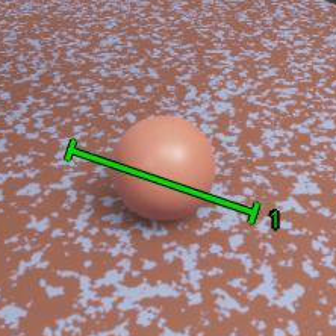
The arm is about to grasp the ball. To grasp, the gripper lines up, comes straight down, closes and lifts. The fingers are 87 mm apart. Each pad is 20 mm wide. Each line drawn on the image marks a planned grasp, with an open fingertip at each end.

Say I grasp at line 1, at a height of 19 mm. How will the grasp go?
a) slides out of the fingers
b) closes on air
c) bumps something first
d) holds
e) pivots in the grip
d
